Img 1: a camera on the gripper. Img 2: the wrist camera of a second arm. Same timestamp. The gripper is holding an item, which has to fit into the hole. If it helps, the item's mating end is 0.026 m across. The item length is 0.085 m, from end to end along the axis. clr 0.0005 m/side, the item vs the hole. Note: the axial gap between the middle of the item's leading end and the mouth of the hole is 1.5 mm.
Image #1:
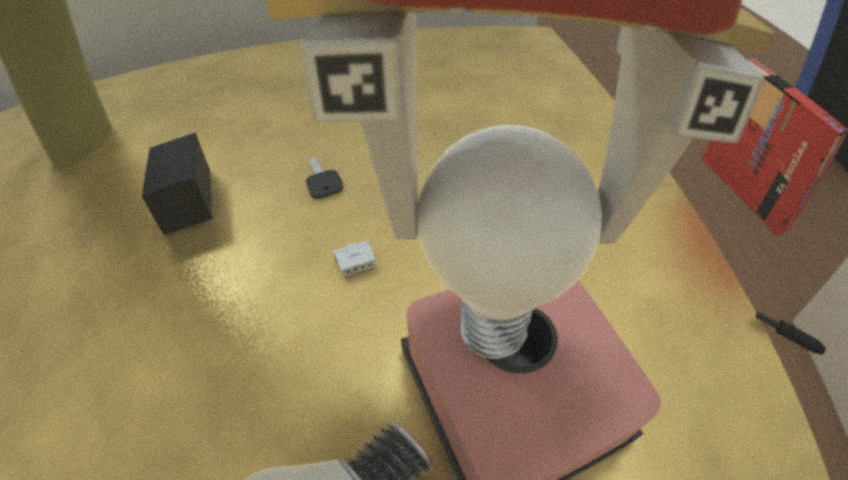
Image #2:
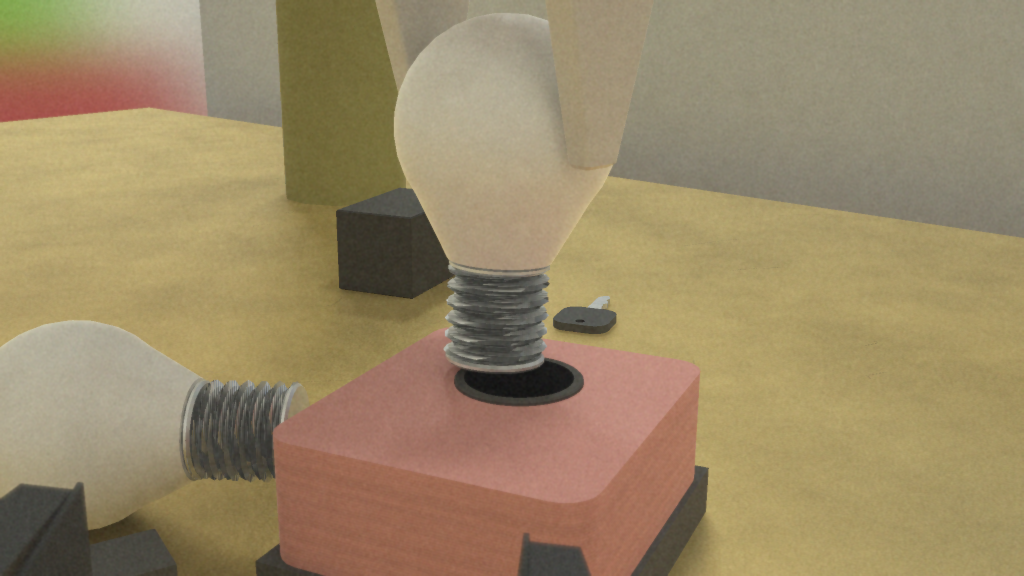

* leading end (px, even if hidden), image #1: [493, 332]
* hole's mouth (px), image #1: [518, 335]
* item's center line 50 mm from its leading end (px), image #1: [506, 238]
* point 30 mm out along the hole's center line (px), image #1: [531, 291]
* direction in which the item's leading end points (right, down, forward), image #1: [0.03, 0.75, 0.66]
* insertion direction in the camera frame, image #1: [0.01, 0.69, 0.72]
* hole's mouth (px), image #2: [519, 376]
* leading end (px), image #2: [494, 359]
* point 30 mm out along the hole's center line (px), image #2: [519, 258]
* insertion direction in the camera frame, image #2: [-0.01, 0.96, 0.28]
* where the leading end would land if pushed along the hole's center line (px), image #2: [494, 365]
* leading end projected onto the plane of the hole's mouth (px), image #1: [493, 334]
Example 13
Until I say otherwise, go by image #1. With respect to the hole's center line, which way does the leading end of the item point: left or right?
right
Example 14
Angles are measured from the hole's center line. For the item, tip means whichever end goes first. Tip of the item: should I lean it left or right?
Left.
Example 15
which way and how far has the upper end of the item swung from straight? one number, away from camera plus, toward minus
+4°
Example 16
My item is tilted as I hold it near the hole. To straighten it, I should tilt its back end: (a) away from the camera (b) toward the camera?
b
